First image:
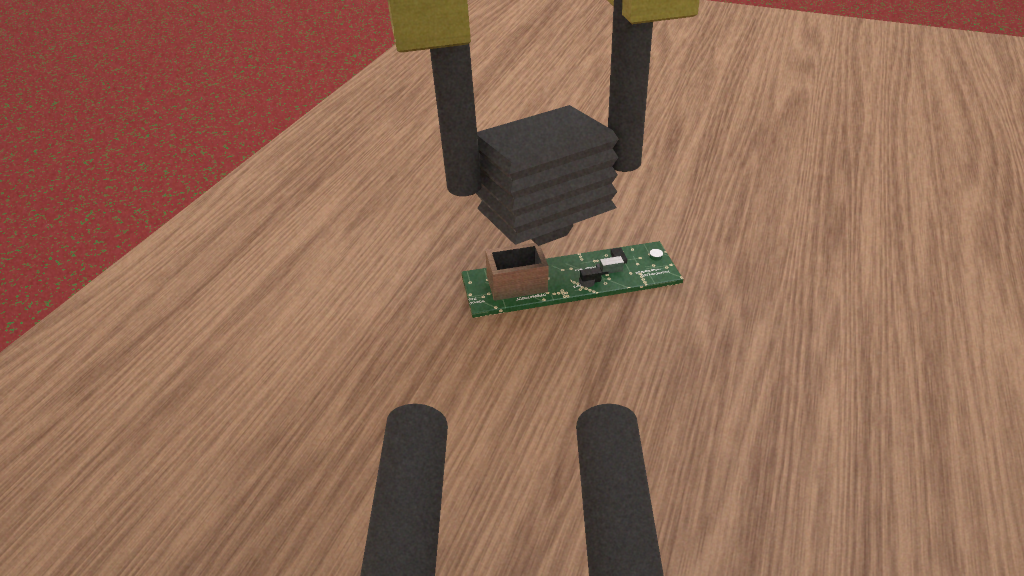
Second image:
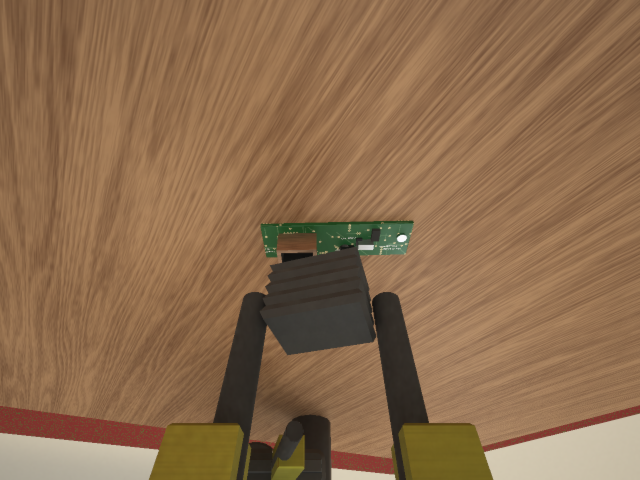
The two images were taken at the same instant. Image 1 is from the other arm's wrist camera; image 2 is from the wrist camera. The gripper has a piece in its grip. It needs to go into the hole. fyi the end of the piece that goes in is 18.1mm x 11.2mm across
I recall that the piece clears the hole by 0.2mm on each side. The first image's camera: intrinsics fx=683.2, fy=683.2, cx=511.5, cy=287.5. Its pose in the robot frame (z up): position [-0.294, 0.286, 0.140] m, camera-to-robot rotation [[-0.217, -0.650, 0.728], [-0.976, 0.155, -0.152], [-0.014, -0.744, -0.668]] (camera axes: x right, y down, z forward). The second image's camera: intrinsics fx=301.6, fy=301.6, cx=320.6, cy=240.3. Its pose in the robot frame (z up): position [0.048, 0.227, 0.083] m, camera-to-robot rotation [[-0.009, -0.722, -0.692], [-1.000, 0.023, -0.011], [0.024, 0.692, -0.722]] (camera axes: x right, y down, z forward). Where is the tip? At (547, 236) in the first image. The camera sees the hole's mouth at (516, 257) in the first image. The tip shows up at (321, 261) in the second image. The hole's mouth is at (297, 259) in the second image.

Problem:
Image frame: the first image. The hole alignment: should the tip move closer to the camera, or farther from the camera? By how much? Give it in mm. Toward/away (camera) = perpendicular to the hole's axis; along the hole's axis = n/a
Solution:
closer, 7.5 mm

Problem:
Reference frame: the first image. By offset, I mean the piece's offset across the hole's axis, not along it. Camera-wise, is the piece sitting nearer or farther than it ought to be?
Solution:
farther

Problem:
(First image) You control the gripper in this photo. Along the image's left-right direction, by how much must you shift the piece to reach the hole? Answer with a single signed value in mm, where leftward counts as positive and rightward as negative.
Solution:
+12.7 mm

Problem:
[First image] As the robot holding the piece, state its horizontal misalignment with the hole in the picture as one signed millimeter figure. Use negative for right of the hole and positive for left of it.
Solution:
-12.7 mm

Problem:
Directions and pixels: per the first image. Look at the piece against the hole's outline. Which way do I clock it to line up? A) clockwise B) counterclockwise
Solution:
A

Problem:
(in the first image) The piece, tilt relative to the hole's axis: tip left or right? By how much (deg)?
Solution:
right, 3°

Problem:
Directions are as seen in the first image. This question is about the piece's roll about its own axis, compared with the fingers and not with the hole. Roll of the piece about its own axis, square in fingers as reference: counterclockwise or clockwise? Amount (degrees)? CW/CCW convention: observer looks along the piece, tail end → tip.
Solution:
counterclockwise, 17°

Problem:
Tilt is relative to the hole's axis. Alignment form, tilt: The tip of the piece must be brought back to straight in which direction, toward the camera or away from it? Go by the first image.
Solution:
The tip must be brought back 5° away from the camera.

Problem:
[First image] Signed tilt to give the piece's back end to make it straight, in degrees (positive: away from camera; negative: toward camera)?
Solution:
-5°
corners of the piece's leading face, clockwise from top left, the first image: (528, 236), (556, 226), (567, 235), (538, 246)
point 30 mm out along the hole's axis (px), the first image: (515, 196)
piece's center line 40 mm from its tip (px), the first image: (543, 147)
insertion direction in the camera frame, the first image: [0.01, 0.74, 0.67]
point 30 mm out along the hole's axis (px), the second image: (295, 302)
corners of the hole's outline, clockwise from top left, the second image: (280, 253), (312, 252), (313, 265), (282, 266)
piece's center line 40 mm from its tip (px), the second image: (320, 319)
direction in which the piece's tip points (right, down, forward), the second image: [0.02, -0.62, 0.78]
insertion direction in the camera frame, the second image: [-0.02, -0.69, 0.72]
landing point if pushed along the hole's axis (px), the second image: (321, 254)
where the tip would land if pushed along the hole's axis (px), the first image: (547, 246)

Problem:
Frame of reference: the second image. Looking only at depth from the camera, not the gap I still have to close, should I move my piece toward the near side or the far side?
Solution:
Toward the far side.

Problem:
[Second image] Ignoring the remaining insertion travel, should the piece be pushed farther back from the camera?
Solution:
Yes.
